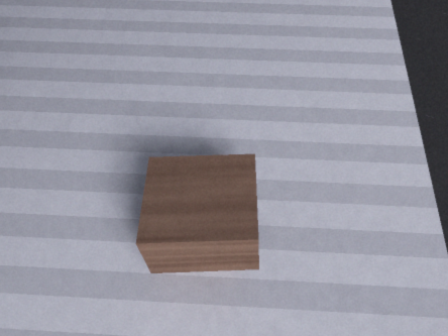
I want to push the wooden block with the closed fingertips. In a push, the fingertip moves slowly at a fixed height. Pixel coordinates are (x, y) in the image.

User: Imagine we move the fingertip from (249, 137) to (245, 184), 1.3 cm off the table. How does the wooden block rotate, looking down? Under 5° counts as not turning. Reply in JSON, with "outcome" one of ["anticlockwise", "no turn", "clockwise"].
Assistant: {"outcome": "clockwise"}

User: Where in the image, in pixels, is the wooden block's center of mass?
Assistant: (203, 212)

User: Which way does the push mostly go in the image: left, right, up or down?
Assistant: down
